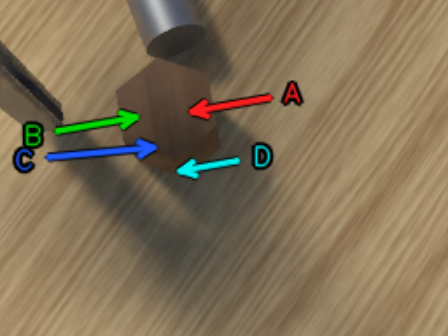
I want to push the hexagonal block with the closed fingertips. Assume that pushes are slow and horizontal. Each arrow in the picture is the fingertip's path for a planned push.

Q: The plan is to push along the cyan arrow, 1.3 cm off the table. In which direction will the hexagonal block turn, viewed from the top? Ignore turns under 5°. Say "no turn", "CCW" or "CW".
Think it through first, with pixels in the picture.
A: The push goes from (237, 160) to (180, 170).
In the picture, it goes mostly left.
The center of mass is at (171, 120).
The push's line passes below the center of mass.
Pushing left, below the center of mass, turns it clockwise.
Answer: CW
